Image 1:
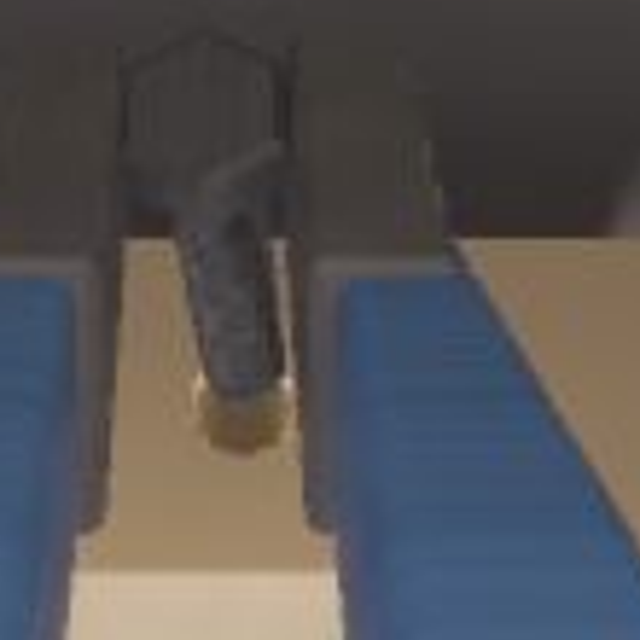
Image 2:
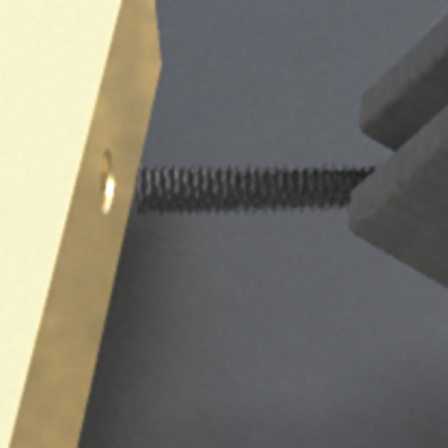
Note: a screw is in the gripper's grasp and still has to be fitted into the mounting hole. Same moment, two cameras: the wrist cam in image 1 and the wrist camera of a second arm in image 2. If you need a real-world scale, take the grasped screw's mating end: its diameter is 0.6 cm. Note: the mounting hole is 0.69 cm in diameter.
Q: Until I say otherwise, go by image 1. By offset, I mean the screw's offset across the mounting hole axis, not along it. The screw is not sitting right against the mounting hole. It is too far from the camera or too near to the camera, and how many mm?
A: Too far from the camera, by 1.3 mm.

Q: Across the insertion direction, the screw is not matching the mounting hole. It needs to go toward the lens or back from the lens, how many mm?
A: Toward the lens, 1.3 mm.

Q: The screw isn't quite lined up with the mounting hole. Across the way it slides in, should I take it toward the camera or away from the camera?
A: toward

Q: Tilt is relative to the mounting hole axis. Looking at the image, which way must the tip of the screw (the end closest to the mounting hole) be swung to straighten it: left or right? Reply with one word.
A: left

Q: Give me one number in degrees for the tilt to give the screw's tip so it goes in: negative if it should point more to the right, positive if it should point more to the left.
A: +5°

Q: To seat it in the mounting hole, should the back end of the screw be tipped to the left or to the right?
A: right
